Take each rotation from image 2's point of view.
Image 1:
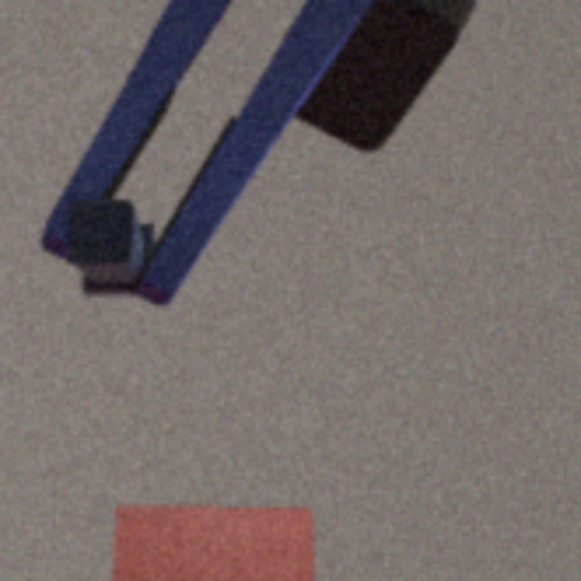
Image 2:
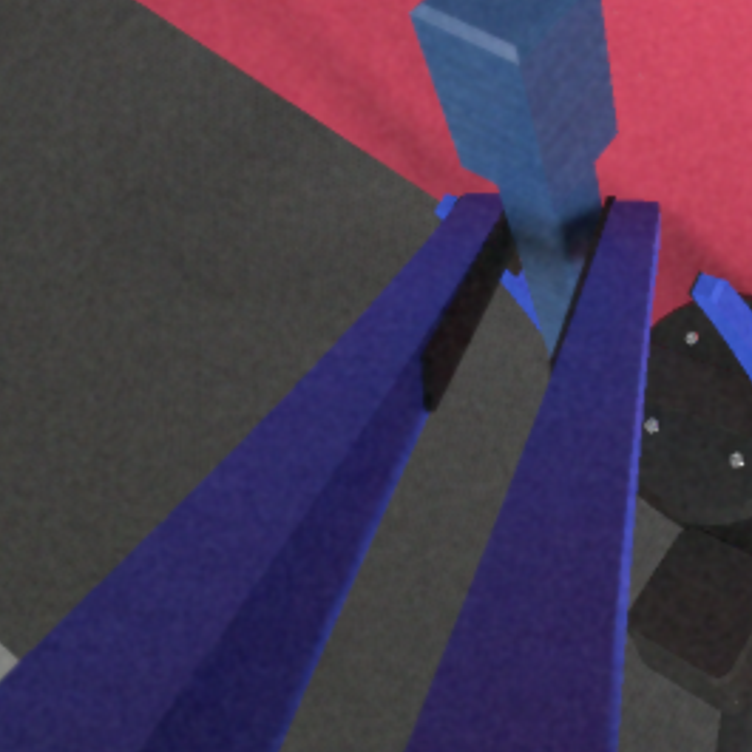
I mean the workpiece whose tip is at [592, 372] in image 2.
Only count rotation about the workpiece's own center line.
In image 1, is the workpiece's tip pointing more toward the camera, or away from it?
Toward
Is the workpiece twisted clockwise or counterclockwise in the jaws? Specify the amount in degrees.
27 degrees clockwise
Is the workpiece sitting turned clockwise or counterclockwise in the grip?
Clockwise
